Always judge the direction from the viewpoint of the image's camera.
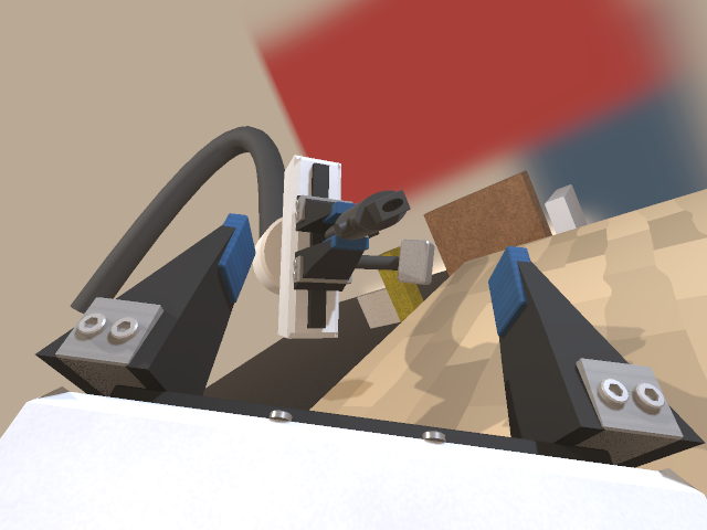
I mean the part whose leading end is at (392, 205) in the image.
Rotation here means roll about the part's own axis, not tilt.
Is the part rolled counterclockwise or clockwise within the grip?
counterclockwise
